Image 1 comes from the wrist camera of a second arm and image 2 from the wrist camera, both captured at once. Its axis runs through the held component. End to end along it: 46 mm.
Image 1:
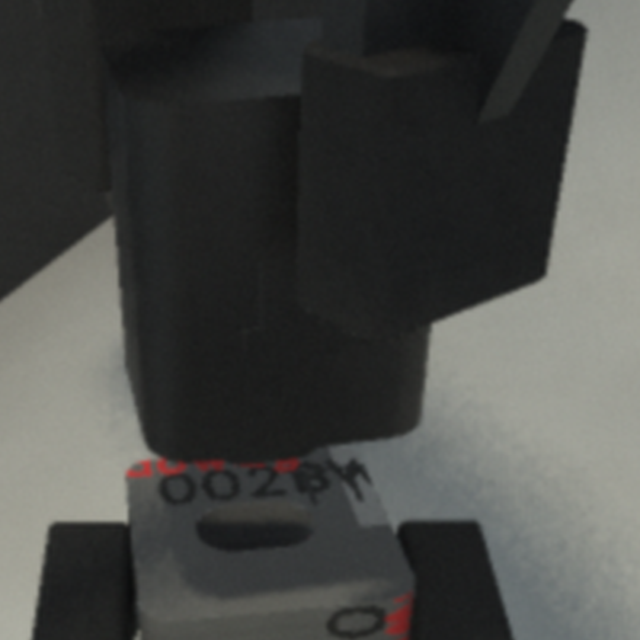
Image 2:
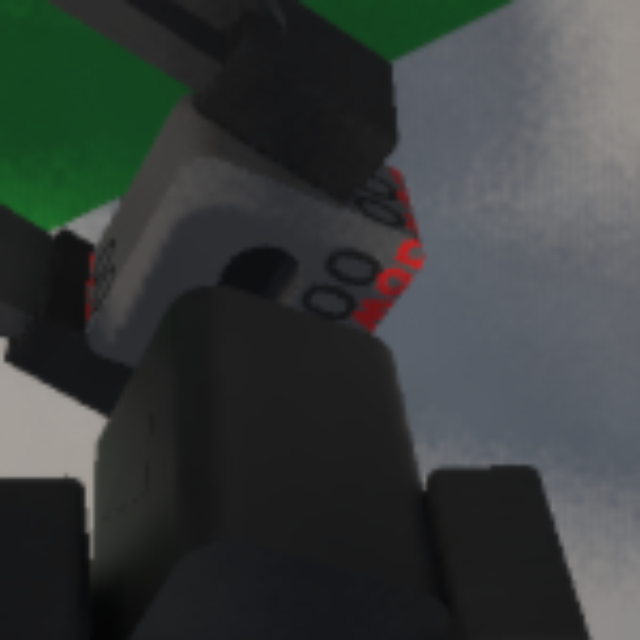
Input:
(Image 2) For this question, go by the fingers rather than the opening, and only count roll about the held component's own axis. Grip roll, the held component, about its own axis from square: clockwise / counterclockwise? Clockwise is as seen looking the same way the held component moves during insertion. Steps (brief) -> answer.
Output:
Across its tip, its midline runs from [208, 355] to [265, 373]
Square in the fingers, that would run from [205, 365] to [268, 363]
So it's rolled about 24° clockwise
=> Clockwise
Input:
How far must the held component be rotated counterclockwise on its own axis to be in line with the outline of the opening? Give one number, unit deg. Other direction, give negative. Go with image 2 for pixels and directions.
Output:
-3
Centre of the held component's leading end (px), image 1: [266, 444]
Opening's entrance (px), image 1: [255, 524]
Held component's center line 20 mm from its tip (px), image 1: [267, 295]
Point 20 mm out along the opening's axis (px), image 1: [257, 393]
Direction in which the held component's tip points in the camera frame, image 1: [0.03, 0.83, 0.56]
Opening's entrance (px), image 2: [251, 294]
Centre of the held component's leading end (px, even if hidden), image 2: [237, 364]
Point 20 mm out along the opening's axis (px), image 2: [262, 399]
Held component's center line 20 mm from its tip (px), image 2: [247, 481]
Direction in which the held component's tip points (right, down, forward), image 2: [0.00, -0.65, 0.76]
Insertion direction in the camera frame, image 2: [0.00, -0.66, 0.75]
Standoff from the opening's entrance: 14.2 mm
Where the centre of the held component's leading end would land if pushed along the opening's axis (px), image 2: [230, 292]
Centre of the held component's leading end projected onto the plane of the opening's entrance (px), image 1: [264, 536]
